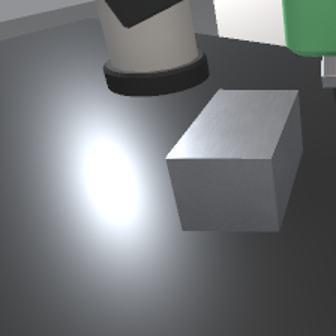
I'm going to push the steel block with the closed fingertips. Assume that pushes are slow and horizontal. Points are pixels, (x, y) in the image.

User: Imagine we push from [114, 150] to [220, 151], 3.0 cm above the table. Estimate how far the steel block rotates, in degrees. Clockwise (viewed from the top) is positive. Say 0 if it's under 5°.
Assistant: -10
